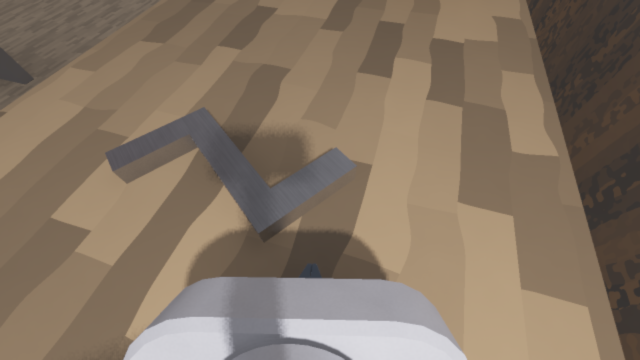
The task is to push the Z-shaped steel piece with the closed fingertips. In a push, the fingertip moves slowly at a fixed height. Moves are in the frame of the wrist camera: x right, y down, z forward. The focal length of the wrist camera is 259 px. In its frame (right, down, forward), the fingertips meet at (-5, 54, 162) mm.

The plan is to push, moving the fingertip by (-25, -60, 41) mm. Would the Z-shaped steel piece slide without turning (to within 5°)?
No.
